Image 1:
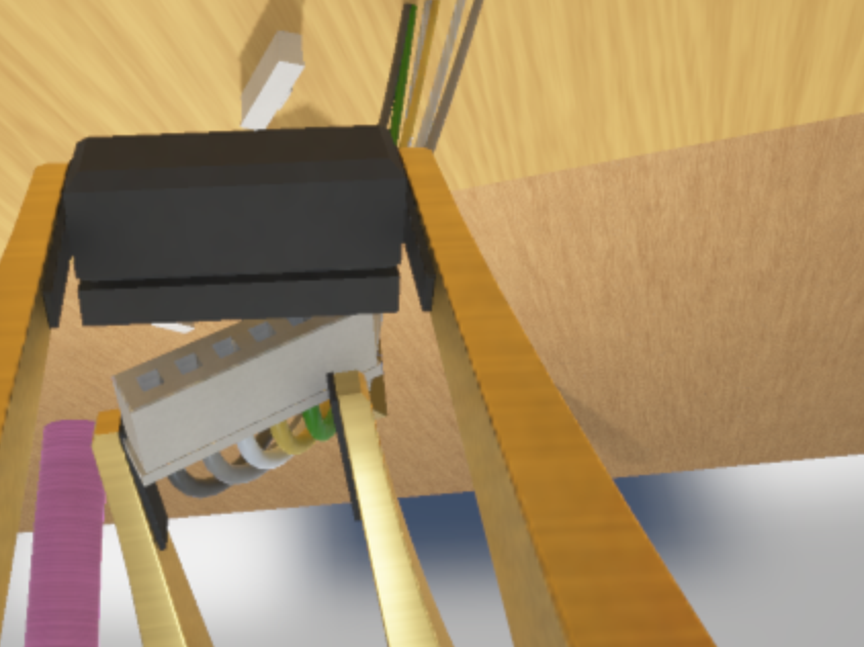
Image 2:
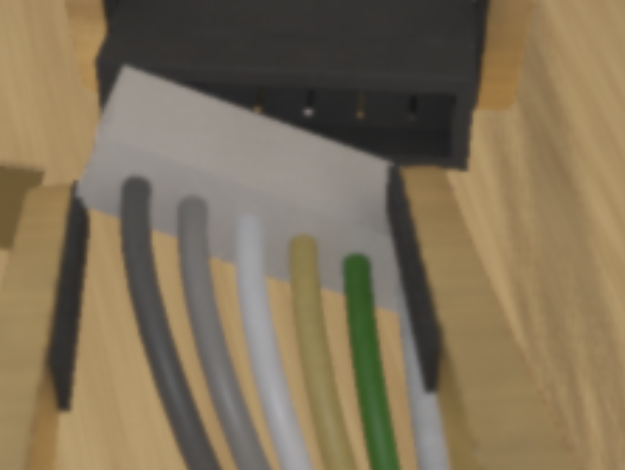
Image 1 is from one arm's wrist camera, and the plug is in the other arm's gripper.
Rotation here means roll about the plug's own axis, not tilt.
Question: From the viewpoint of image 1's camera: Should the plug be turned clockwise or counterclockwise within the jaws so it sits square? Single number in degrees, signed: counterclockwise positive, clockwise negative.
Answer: -25
